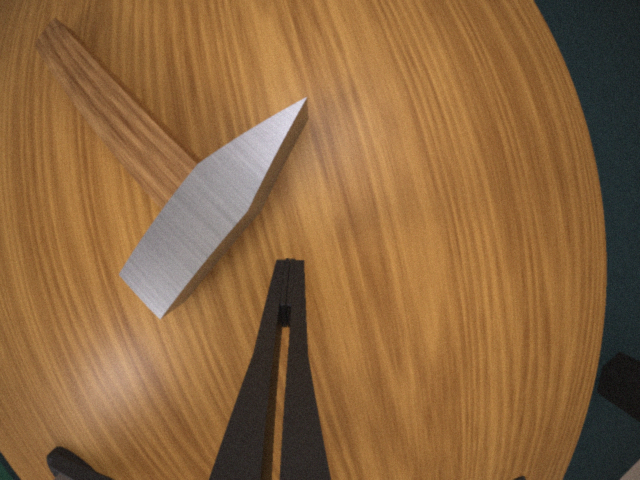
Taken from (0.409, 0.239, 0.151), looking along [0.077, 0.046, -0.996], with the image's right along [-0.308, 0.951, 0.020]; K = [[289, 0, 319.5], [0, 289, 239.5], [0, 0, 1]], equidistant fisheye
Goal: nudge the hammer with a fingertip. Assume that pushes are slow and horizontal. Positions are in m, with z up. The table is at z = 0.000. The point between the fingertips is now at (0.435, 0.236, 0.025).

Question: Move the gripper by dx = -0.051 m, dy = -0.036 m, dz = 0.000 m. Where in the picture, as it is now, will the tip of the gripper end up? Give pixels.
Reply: (250, 137)

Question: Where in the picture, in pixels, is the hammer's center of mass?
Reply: (189, 202)

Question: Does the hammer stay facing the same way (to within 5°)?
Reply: No
